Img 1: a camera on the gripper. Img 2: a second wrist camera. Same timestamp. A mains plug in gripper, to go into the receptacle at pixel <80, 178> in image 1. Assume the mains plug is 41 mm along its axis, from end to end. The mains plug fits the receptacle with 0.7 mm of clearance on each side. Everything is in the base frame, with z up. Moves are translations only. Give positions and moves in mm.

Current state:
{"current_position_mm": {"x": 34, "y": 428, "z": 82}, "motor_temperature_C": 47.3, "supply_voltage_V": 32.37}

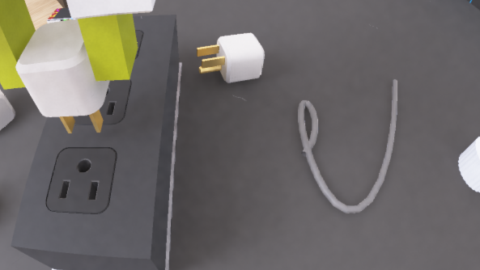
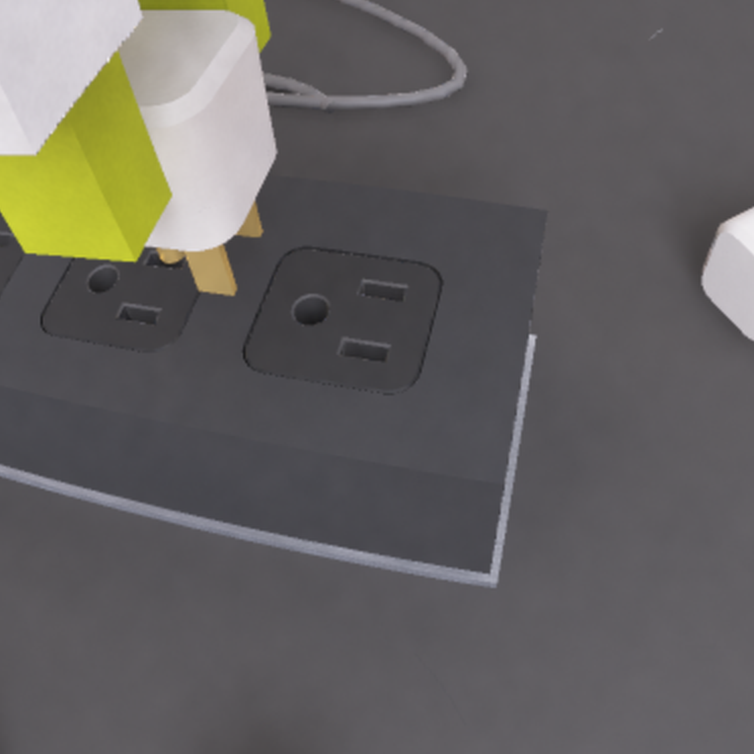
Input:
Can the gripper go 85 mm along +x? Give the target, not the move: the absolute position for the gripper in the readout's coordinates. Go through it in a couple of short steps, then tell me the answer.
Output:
Now at {"x": 34, "y": 428, "z": 82}
Move by {"x": 85, "y": 0, "z": 0}
x: 34 + 85 = 119
y: 428 + 0 = 428
z: 82 + 0 = 82
Answer: {"x": 119, "y": 428, "z": 82}
